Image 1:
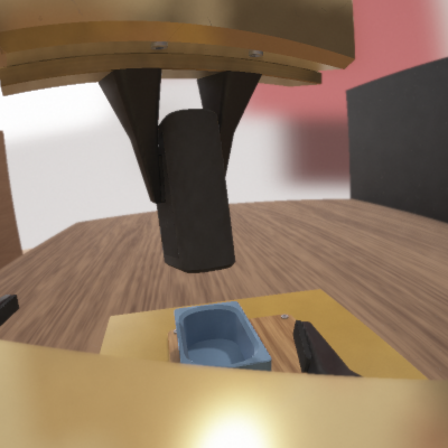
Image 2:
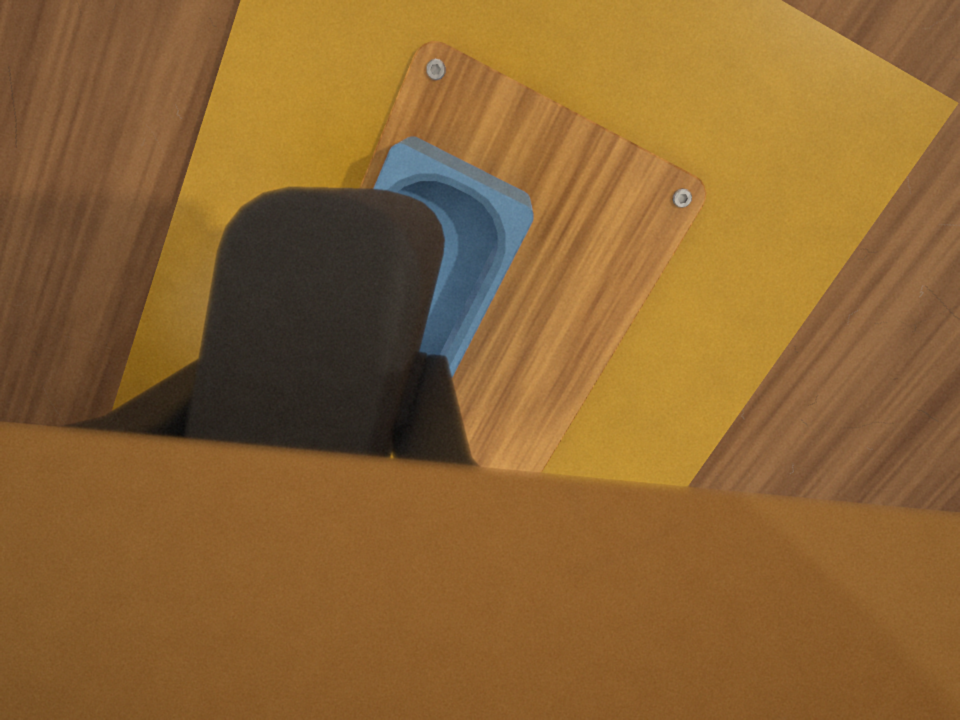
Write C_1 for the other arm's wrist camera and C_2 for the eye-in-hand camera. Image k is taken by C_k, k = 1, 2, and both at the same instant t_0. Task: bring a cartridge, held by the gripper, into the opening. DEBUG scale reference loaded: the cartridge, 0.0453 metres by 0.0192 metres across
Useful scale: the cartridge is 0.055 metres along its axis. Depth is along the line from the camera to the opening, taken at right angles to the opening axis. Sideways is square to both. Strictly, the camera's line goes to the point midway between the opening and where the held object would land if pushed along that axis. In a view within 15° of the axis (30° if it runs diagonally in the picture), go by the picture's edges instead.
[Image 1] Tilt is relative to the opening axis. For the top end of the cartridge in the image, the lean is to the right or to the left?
left

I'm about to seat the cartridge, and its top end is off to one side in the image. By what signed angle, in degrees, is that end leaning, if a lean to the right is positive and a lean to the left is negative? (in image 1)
-2°

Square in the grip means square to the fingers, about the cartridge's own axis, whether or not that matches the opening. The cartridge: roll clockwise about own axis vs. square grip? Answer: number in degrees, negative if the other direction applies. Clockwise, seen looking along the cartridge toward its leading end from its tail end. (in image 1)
10

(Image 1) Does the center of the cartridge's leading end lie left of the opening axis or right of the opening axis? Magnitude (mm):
Left, 4.9 mm

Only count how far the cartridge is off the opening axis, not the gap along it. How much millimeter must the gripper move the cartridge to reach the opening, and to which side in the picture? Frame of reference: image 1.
4.9 mm to the right

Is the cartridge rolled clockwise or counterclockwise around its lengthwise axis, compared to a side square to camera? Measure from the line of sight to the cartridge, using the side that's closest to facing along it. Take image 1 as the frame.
Counterclockwise

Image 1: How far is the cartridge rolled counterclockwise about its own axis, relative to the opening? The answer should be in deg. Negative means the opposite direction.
11

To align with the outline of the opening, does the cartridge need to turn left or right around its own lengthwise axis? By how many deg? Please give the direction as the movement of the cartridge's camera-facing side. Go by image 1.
Left, 11°

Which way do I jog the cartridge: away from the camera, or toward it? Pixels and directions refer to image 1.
toward

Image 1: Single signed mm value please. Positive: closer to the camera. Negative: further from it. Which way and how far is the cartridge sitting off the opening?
-2.2

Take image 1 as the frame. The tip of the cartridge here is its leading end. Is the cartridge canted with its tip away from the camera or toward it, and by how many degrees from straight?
Tip toward the camera, 8°

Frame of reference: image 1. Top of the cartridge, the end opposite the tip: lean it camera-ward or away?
Camera-ward
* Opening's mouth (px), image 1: (215, 330)
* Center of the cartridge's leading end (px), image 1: (196, 265)
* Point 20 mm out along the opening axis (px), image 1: (211, 284)
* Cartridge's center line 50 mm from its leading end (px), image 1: (180, 138)
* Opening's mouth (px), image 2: (408, 301)
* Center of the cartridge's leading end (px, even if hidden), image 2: (369, 323)
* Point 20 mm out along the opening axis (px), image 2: (394, 333)
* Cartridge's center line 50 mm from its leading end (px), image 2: (297, 414)
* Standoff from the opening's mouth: 27.6 mm
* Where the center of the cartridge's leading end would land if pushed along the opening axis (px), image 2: (393, 281)
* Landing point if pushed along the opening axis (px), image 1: (203, 328)
